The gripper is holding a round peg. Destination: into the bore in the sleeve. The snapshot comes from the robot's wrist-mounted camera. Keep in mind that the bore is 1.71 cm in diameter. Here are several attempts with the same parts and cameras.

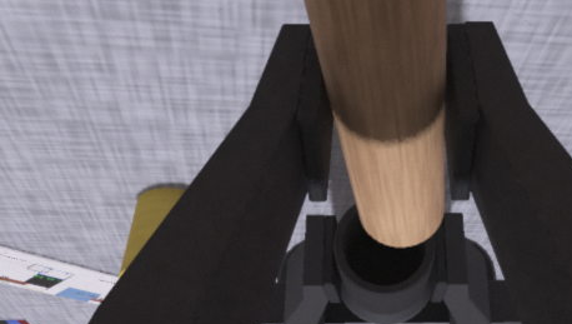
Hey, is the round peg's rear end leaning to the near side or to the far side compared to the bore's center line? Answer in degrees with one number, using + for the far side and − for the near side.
+7
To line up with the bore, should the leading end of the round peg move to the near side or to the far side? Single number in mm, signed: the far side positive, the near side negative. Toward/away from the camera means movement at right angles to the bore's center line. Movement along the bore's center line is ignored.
-2.9
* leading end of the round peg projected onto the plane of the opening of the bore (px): (400, 228)
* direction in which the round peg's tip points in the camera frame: [0.09, 0.57, 0.82]

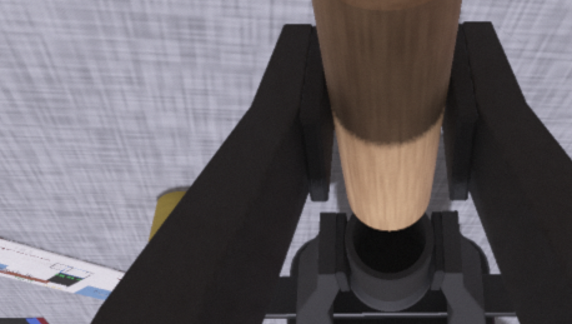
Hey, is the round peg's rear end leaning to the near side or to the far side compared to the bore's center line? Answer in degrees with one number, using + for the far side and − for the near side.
0
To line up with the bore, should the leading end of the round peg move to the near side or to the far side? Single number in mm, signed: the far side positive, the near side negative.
0.0
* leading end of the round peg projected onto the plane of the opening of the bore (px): (389, 236)
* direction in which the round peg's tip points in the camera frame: [0.03, 0.48, 0.88]
